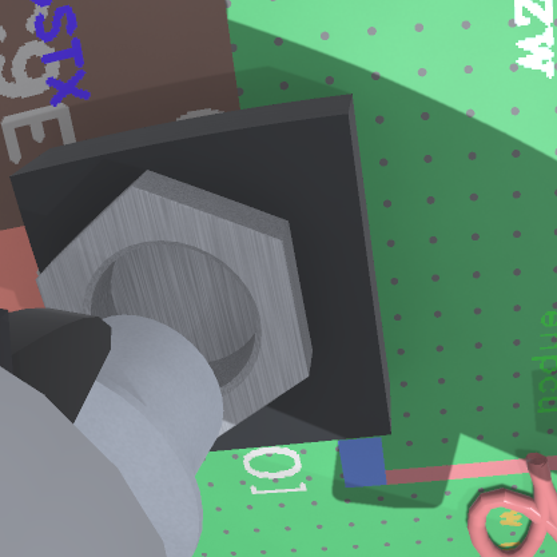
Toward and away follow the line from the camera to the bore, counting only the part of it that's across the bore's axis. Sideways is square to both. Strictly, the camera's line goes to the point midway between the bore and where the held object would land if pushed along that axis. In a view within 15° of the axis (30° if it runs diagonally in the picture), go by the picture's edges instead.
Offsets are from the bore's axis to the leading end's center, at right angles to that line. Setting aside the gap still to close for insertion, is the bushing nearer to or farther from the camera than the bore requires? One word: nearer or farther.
farther
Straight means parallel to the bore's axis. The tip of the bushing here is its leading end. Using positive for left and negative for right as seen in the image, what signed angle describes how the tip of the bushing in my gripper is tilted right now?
-9°
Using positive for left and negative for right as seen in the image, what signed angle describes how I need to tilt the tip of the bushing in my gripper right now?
9°
